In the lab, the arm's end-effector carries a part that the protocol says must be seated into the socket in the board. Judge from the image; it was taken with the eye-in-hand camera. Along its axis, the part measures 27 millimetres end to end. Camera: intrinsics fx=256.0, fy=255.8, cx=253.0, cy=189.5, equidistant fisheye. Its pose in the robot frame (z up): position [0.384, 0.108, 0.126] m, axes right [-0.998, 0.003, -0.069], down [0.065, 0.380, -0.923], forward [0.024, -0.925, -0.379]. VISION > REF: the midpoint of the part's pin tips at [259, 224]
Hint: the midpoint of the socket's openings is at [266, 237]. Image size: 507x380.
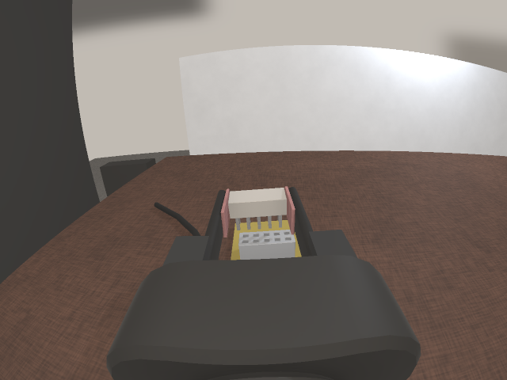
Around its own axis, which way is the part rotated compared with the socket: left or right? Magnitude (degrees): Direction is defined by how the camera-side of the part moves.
0.0°
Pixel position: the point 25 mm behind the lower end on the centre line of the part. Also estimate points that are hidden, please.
[257, 197]
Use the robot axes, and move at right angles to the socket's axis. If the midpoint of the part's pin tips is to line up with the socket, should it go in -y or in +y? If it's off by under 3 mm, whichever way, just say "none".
+y
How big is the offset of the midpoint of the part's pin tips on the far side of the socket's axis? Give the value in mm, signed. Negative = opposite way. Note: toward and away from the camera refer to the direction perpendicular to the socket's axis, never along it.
7.3
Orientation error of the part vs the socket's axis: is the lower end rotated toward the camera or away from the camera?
Away
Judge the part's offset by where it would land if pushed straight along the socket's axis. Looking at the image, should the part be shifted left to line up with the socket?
No
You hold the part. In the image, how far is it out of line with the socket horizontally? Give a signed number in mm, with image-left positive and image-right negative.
+4.9 mm
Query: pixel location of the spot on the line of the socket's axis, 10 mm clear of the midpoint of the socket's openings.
[265, 225]
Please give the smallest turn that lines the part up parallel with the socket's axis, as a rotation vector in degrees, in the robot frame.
[7, 0, 0]
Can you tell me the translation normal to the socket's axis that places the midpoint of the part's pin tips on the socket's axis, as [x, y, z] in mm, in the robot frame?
[-4.9, 7.4, 0.0]
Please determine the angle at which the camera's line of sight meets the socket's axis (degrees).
57.0°
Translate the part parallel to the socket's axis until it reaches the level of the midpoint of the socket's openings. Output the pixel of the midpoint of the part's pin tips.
[259, 232]
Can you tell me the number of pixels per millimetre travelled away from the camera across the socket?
0.7
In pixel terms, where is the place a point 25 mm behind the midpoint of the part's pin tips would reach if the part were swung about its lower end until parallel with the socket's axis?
[257, 195]
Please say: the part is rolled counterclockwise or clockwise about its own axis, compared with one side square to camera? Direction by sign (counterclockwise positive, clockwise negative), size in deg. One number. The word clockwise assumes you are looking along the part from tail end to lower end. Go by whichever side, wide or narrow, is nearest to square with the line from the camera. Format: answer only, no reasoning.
-0.9
